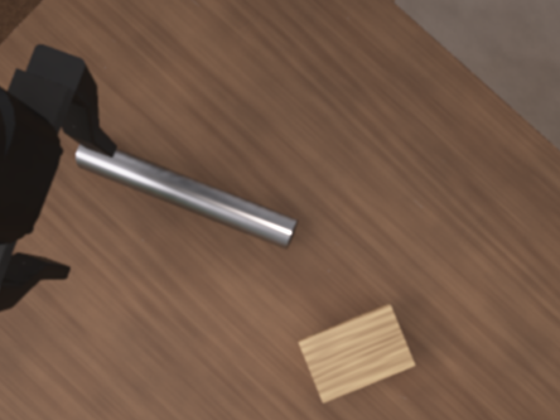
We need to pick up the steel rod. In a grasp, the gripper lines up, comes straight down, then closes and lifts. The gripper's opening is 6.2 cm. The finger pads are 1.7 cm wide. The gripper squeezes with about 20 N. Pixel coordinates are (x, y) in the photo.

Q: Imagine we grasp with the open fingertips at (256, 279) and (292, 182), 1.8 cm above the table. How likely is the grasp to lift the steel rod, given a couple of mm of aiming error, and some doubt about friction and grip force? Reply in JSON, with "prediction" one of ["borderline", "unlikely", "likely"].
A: {"prediction": "unlikely"}
